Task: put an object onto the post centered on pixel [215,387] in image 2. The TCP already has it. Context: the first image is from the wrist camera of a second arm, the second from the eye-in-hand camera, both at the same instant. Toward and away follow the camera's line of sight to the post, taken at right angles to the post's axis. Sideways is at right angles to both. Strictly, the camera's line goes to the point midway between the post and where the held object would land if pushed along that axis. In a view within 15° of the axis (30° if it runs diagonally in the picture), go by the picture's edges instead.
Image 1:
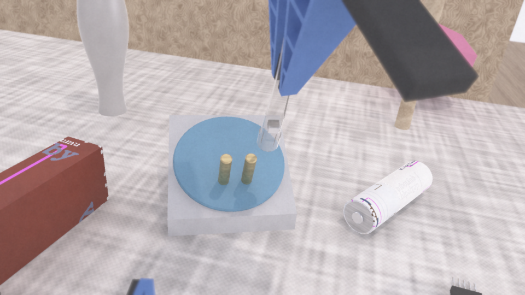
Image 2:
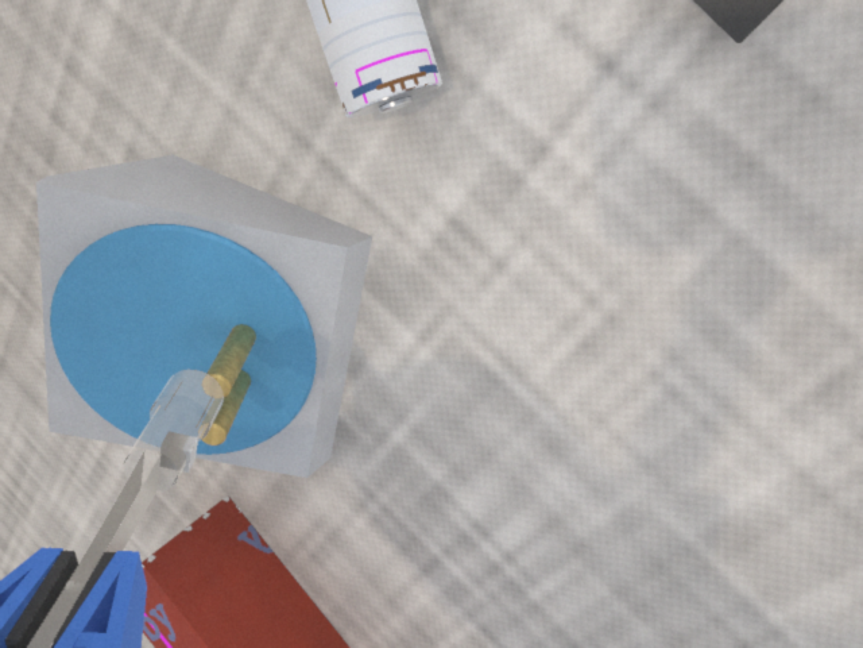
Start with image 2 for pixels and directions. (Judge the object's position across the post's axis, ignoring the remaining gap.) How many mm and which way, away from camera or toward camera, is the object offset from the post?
6.2 mm toward the camera.
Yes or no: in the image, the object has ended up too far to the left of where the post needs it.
Yes
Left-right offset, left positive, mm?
3.0 mm
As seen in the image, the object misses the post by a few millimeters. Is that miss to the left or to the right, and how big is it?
To the left, 3.0 mm
